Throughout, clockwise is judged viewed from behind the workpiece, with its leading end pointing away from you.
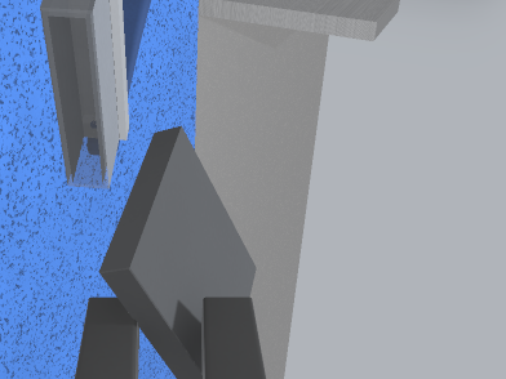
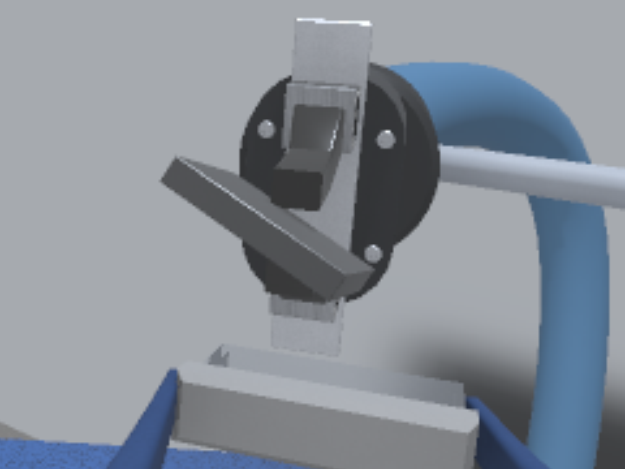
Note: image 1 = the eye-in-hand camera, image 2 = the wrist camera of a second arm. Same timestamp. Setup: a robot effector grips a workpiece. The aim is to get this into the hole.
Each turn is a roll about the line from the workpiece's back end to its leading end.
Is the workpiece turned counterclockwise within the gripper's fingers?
yes
